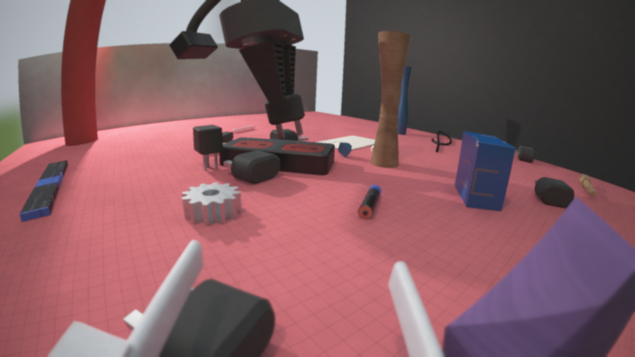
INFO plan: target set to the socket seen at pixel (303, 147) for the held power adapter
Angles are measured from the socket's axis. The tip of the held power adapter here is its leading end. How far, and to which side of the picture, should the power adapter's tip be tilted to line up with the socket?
14° to the left
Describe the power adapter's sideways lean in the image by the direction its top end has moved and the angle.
Left, 14°
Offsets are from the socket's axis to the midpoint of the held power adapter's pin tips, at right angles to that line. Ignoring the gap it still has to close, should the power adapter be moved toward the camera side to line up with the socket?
Yes
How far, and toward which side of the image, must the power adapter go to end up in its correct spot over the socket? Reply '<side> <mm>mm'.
right 13.7mm
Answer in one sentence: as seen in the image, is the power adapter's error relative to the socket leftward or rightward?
Its error is leftward.
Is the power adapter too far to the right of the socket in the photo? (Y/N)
N
